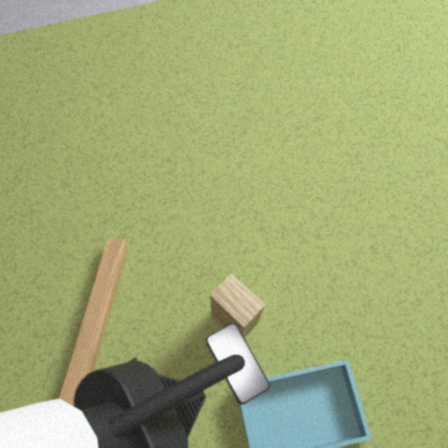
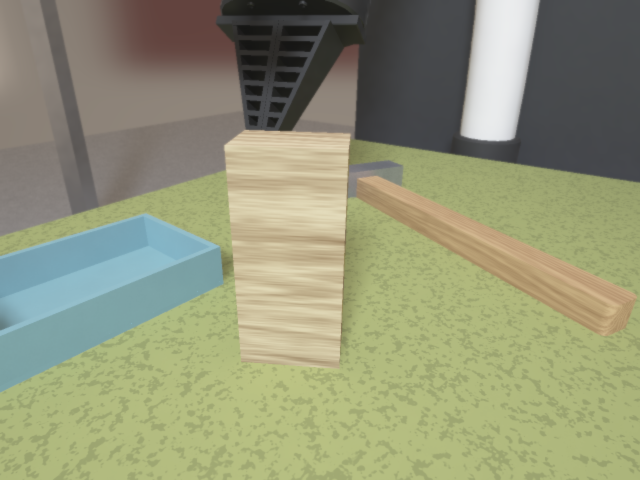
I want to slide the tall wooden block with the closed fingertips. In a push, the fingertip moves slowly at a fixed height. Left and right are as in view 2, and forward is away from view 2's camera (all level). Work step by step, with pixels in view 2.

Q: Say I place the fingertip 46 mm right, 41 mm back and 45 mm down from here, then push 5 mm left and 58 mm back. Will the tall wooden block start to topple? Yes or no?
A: Center of mass: (293, 253)
Path: (334, 259) to (327, 319)
The push is 22 mm up, and the edge of the base is 18 mm past the center of mass.
Tipping takes table friction over about 0.8, and most tables have less.
Answer: No
